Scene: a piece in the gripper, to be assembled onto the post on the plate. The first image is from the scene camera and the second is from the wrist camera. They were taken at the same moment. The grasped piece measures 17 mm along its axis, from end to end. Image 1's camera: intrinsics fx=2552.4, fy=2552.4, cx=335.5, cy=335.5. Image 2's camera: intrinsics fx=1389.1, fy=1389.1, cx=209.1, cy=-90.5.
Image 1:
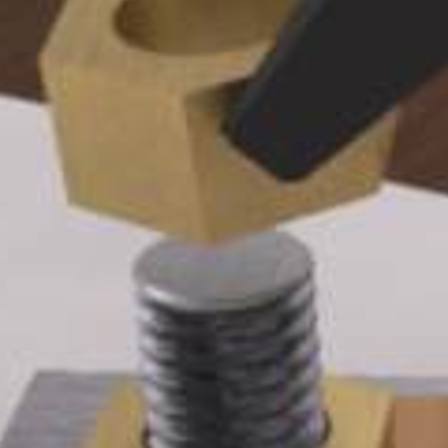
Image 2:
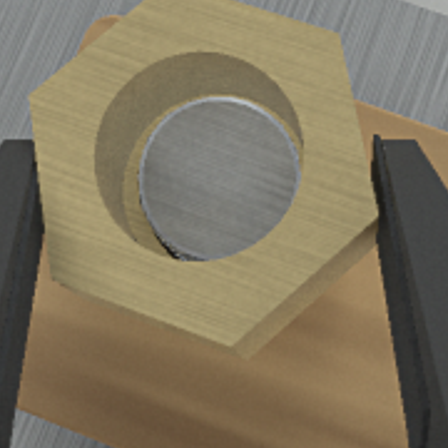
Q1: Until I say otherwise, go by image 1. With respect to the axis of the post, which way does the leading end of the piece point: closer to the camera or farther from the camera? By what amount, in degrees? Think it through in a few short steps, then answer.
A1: If it were straight, the piece would be seen about 67° from end-on
It's seen about 62° from end-on
Its back end leans 67 - 62 = 5° closer to the camera, so its leading end points farther from the camera
=> farther, 5°
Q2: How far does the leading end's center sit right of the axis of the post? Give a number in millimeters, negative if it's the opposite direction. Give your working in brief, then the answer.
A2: Leading end at (237, 156), post at (222, 260)
Gap along the axis ≈ 11.6 mm
Pushed straight on, it lands at (245, 256)
Its miss has a component of 23.5 px right
Scale that way ≈ 9.48 px/mm
Offset = 23.5 / 9.48 = 2.5 mm
=> 2.5
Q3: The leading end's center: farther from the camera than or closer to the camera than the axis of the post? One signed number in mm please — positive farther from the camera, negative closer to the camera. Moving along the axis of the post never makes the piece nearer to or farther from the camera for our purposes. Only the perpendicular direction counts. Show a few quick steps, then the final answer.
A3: Leading end at (237, 156), post at (222, 260)
Gap along the axis ≈ 11.6 mm
Pushed straight on, it lands at (245, 256)
Its miss has a component of 1.8 px farther from the camera
Scale that way ≈ 4.11 px/mm
Offset = 1.8 / 4.11 = 0.4 mm
=> 0.4
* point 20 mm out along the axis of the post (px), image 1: (207, 83)
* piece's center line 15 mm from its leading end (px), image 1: (216, 25)
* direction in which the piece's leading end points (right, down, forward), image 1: [0.12, 0.83, 0.54]
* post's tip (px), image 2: (219, 176)
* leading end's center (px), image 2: (216, 187)
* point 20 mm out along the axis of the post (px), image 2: (213, 153)
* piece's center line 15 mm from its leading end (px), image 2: (200, 157)
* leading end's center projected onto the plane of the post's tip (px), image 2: (219, 198)
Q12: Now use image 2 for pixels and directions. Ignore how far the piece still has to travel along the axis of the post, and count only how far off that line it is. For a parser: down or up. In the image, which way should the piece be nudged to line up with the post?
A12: up
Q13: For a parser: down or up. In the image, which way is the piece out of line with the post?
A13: down
